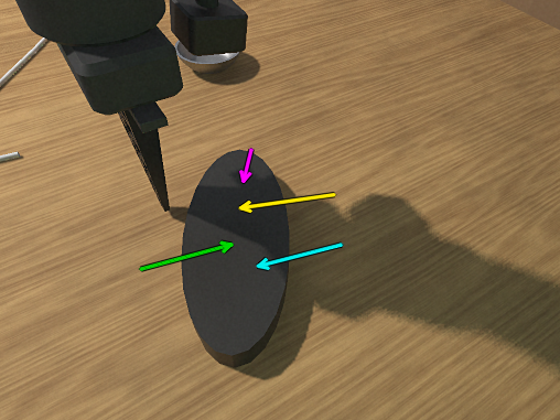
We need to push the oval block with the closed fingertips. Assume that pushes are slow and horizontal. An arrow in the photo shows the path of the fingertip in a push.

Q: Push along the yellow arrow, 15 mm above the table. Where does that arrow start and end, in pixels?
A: From [333, 194] to [241, 207]

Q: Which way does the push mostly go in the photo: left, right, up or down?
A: left

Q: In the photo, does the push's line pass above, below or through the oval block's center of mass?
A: Above it

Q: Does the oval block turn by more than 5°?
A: Yes.
